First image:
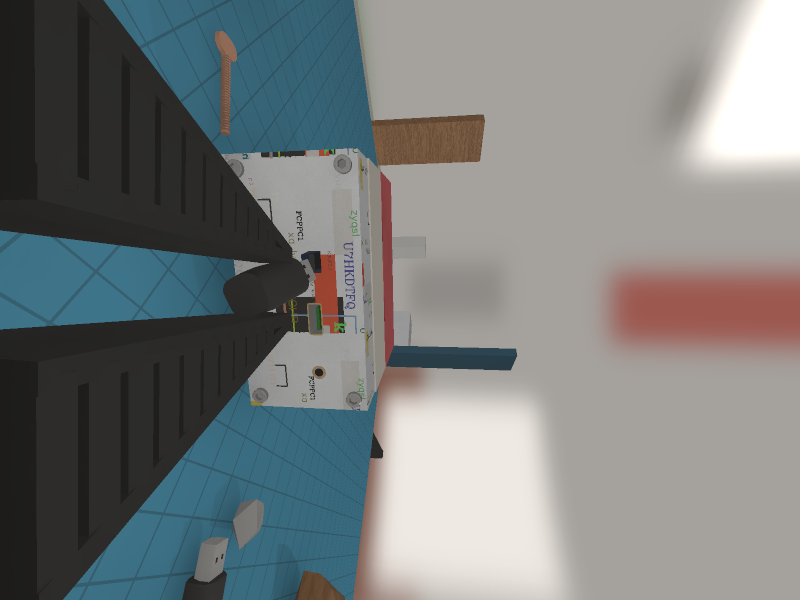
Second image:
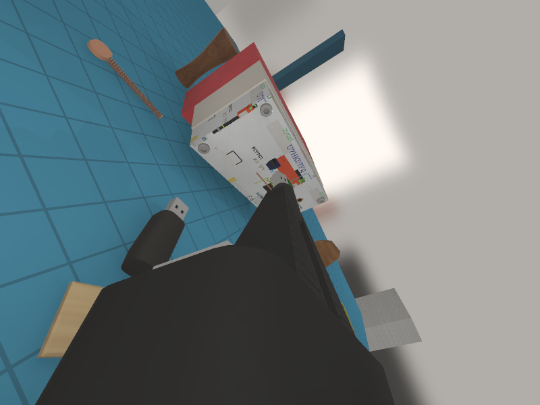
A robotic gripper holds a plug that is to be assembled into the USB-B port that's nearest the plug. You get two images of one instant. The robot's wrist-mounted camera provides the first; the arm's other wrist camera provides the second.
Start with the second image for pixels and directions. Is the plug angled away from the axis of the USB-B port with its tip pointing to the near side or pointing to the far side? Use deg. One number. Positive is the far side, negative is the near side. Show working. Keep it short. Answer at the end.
Tip at [277, 175]
10 mm back along its center line: [280, 187]
If it were straight, that would be at [280, 187]
The difference has a component of 0.4 px to the far side
At about 1.07 px/mm, that's 0.4 / 1.07 = 0.4 mm
Its back end leans asin(0.4 / 10) = 2° that way, so its tip points to the near side
=> -2
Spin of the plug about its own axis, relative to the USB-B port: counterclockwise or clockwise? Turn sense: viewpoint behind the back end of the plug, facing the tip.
counterclockwise
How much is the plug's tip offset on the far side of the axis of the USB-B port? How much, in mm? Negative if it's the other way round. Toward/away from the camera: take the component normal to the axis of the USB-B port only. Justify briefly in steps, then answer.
The second image: tip at [277, 175], USB-B port at [273, 164]
The first image: tip at [303, 272], USB-B port at [311, 262]
Let g be the gap along the axis, d the offset away from the second image's camera, and s the offset to the right in the second image
s ≈ 1.3 mm
In the second image it looks 7.8 mm out along the axis: 0.67 g + 0.75 d = 7.8
In the first image it looks 3.0 mm across the axis (down is positive): 0.87 d + 0.5 s = 3.0
Solving: g = 8.6 mm, d = 2.7 mm
=> +2.7
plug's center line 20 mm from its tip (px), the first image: [278, 282]
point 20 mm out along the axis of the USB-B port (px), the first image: [288, 267]
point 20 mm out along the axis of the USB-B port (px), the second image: [278, 186]
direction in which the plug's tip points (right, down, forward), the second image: [-0.17, -0.79, 0.59]
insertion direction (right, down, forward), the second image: [-0.14, -0.77, 0.62]
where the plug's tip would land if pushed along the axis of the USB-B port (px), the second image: [275, 167]
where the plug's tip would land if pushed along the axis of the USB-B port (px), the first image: [312, 269]
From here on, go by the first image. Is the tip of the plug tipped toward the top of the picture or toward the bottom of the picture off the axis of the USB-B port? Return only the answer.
up
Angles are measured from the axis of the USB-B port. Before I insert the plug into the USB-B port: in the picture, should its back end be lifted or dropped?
Lifted
